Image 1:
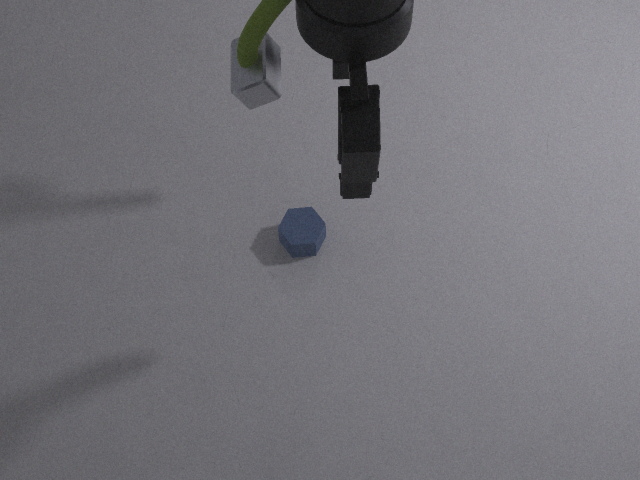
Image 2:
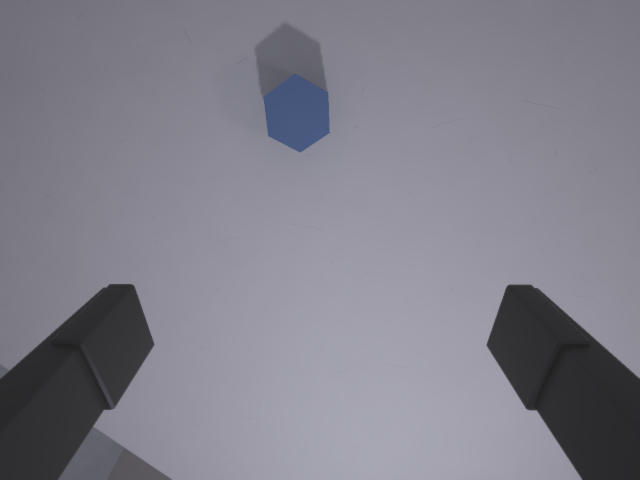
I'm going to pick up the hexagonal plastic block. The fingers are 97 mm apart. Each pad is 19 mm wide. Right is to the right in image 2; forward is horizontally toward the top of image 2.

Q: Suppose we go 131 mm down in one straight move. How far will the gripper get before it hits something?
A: All the way
